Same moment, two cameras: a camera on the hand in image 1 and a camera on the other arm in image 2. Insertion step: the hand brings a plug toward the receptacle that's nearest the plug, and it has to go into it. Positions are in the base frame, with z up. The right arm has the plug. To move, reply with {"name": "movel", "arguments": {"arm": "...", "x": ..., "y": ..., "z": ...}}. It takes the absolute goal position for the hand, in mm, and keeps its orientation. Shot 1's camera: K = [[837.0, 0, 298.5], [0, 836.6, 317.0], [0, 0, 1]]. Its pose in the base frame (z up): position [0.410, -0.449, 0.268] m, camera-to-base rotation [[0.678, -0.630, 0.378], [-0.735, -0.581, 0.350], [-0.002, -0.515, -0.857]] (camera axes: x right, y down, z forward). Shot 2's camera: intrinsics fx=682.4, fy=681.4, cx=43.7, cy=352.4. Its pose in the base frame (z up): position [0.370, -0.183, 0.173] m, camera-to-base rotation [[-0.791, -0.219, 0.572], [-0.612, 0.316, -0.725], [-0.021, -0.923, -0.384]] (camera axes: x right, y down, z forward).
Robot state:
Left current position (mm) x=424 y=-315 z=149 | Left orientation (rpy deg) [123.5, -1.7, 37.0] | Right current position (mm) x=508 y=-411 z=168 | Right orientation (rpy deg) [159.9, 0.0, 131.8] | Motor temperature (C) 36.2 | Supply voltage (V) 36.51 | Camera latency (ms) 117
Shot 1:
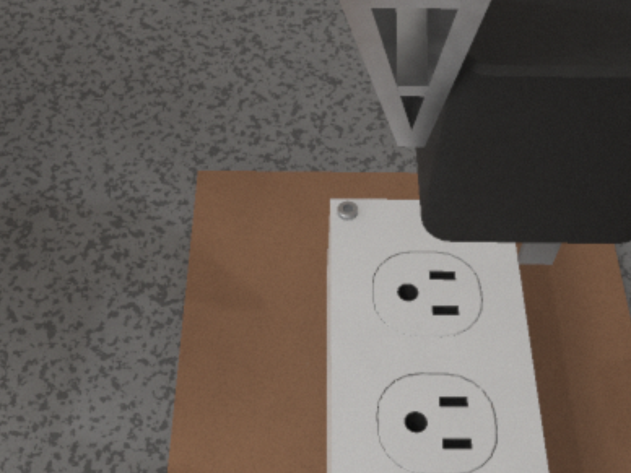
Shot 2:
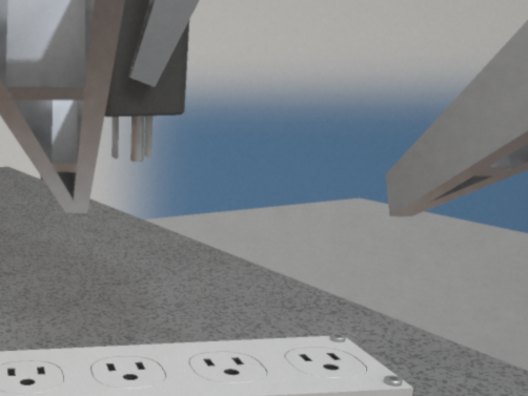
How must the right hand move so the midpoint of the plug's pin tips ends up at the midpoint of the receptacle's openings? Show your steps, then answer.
Now at x=508 y=-411 z=168
Move by x=0 y=0 z=-87
x: 508 + 0 = 508
y: -411 + 0 = -411
z: 168 - 87 = 81
=> {"name": "movel", "arguments": {"arm": "right", "x": 508, "y": -411, "z": 81}}
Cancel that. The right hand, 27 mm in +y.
{"name": "movel", "arguments": {"arm": "right", "x": 508, "y": -384, "z": 168}}
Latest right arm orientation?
[159.9, 0.0, 131.8]
